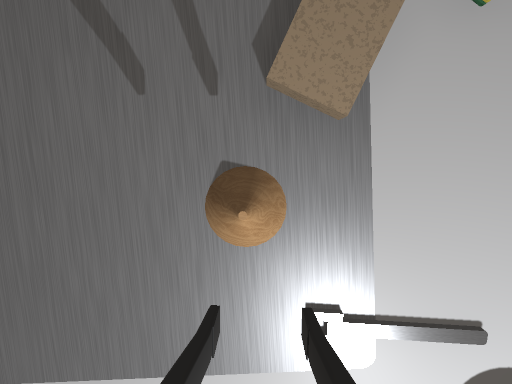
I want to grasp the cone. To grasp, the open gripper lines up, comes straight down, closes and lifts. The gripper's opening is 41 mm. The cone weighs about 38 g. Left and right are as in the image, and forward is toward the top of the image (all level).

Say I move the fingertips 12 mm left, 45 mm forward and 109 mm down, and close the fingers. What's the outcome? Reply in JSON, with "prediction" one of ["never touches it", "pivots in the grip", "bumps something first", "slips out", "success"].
{"prediction": "slips out"}
